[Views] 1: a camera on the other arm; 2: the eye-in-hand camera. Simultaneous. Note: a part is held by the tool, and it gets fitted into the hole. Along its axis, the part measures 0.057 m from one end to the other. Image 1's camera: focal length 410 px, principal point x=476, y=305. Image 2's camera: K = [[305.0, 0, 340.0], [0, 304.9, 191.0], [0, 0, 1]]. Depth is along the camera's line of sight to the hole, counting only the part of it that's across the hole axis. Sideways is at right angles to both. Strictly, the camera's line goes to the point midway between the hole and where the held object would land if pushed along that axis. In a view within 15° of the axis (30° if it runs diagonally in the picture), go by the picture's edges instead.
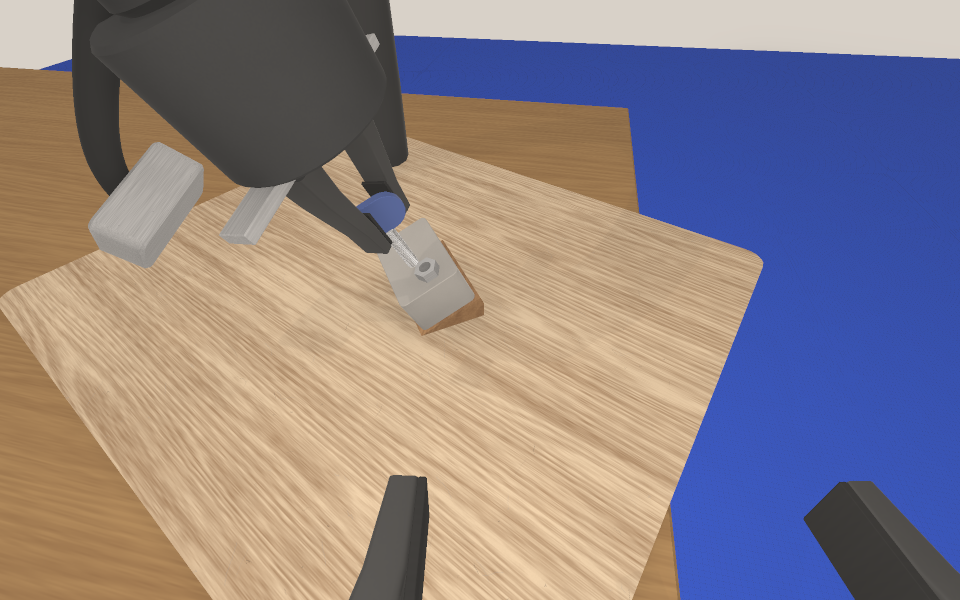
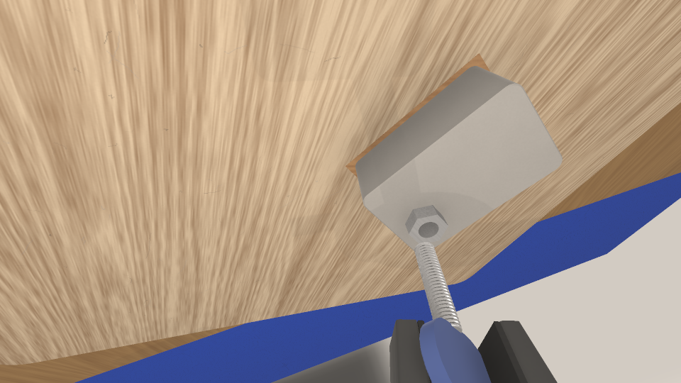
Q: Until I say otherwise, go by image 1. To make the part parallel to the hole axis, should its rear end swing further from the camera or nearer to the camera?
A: Further

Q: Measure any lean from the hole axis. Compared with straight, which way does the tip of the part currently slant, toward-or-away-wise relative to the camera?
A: Away from the camera

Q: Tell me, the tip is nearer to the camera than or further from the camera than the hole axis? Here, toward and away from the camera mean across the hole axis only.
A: Nearer

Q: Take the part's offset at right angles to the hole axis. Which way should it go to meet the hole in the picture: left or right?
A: Right

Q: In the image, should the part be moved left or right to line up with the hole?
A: Right
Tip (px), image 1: x=413, y=262
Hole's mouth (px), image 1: x=424, y=266
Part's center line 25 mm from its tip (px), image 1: x=394, y=239
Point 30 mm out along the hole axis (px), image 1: x=402, y=237
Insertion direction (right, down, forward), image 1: [0.36, 0.54, 0.76]
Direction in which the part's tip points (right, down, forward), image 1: [0.32, 0.49, 0.81]
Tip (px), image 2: x=423, y=248
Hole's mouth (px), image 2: x=428, y=230
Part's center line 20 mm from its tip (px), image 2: x=437, y=291
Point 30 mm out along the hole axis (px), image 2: x=454, y=285
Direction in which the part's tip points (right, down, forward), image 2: [-0.01, -0.59, 0.81]
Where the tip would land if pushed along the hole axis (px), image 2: x=416, y=229
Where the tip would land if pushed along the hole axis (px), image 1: x=421, y=273
